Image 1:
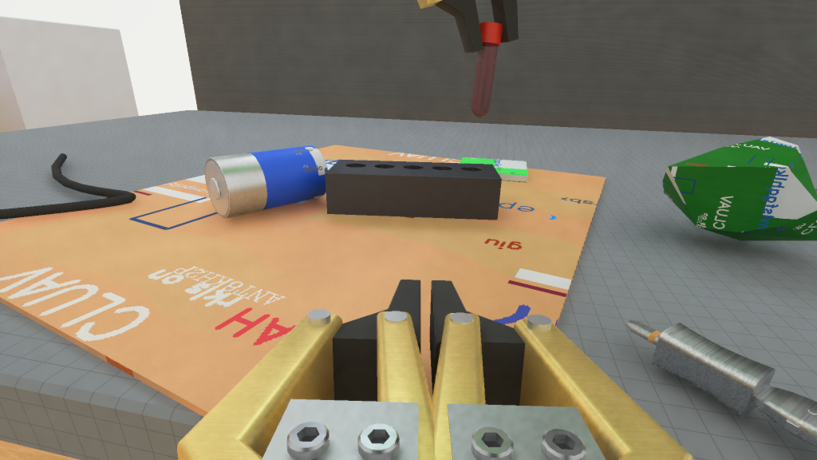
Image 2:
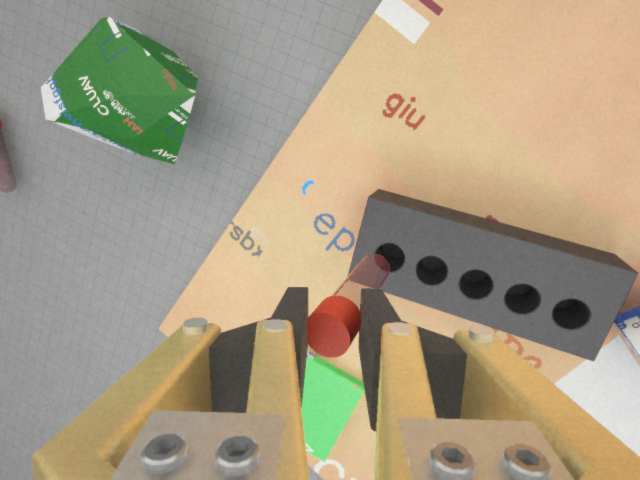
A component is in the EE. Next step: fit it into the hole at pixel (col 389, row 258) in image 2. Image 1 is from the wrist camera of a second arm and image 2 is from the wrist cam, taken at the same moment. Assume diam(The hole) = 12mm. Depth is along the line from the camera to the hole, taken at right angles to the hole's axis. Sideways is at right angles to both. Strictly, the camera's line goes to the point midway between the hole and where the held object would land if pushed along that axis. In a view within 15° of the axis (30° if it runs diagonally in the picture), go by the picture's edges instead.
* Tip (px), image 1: [478, 117]
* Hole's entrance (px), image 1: [471, 168]
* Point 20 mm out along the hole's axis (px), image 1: [474, 134]
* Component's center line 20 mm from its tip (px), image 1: [483, 79]
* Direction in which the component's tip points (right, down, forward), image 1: [-0.10, 0.96, 0.27]
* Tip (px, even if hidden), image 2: [378, 263]
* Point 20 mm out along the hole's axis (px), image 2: [380, 273]
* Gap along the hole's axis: 30 mm
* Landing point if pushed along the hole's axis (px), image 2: [391, 241]
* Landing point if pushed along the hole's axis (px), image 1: [474, 171]

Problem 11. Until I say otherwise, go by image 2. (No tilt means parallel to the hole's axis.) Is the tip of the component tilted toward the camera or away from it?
toward

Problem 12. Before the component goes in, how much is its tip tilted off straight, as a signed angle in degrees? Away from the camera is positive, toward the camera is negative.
-6.9°

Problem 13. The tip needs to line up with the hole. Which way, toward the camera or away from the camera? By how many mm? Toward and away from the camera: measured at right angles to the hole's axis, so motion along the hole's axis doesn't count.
7 mm away

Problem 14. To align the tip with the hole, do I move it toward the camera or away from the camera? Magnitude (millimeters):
7 mm away

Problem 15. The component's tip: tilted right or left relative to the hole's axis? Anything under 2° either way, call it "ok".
Right

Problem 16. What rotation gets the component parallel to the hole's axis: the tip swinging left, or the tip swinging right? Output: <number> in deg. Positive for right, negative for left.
-2.7

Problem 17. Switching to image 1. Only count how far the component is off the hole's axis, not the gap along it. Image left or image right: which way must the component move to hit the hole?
Image left

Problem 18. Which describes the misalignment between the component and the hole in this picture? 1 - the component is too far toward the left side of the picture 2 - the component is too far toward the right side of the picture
2
